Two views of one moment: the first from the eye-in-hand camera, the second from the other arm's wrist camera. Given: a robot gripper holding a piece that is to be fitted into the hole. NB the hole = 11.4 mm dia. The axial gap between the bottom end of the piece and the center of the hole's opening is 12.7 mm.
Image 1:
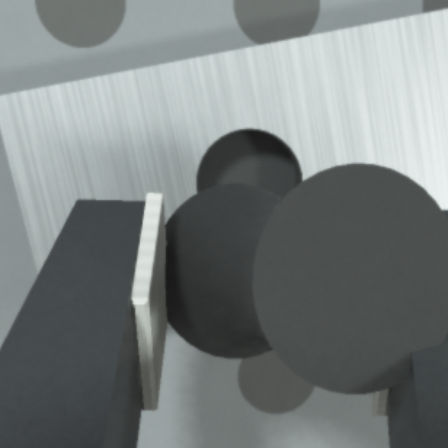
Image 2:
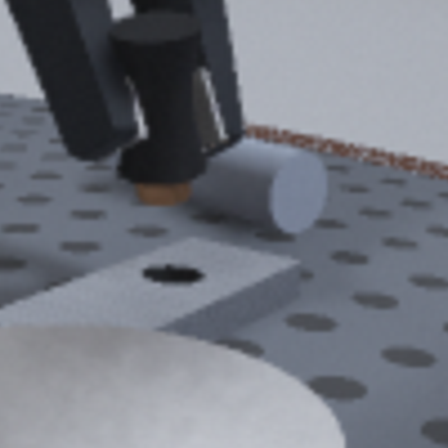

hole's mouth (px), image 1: (249, 183)
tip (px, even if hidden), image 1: (218, 270)
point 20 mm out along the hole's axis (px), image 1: (273, 202)
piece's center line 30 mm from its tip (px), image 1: (349, 279)
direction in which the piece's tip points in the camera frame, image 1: [-0.37, -0.14, 0.92]
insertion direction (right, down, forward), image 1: [-0.14, -0.29, 0.95]
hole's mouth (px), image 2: (172, 274)
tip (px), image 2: (163, 193)
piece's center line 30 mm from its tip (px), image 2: (155, 36)
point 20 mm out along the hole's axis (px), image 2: (177, 163)
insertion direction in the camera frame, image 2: [-0.01, 0.89, 0.45]
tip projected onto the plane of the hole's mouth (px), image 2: (161, 261)
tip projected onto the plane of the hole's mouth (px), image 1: (209, 251)
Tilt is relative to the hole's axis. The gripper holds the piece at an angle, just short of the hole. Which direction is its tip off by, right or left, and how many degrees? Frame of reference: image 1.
Left, 14 degrees
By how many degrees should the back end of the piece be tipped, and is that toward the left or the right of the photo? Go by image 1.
14°, toward the left.
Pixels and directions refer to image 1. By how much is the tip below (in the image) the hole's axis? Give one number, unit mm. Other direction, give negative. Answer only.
7
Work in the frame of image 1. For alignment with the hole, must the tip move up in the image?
yes
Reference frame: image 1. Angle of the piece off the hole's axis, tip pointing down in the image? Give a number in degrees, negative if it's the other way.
7
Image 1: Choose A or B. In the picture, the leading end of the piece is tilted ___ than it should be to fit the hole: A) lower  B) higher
A
